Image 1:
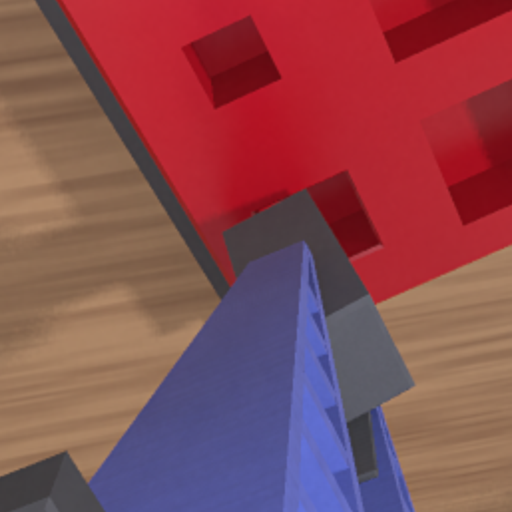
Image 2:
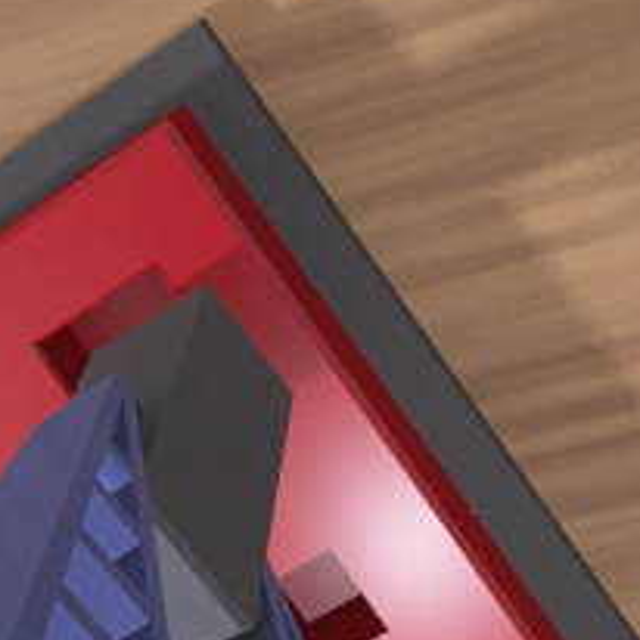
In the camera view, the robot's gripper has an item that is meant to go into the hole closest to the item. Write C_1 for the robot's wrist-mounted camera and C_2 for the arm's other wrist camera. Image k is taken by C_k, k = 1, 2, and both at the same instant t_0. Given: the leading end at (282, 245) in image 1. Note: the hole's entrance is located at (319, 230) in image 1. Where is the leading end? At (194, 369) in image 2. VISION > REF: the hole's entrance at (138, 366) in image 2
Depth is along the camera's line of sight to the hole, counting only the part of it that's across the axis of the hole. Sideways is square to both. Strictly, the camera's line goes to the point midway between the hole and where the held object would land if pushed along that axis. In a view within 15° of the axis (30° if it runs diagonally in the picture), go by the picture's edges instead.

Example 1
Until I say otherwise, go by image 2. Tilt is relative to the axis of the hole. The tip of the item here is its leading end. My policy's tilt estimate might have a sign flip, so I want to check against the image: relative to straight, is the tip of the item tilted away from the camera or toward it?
The tip is tilted toward the camera.
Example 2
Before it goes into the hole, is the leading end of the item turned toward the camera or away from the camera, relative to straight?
toward
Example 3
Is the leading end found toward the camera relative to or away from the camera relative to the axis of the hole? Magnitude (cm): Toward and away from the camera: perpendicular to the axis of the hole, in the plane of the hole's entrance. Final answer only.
0.6 cm toward
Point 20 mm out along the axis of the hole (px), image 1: (331, 271)
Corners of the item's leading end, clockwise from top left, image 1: (227, 232), (302, 192), (336, 259), (263, 297)
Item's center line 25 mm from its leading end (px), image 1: (301, 286)
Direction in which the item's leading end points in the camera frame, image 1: [-0.21, -0.28, 0.94]
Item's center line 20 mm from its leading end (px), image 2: (175, 428)
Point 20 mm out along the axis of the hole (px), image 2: (119, 404)
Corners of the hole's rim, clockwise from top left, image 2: (35, 345), (155, 265), (243, 388), (122, 464)
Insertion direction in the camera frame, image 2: [0.16, -0.19, 0.97]
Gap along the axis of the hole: 0.7 cm
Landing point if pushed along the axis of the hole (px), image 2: (198, 358)
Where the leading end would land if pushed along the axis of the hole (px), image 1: (280, 232)
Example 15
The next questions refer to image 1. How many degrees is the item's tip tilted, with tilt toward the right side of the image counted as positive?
-6°
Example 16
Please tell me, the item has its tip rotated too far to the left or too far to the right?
Too far to the left.
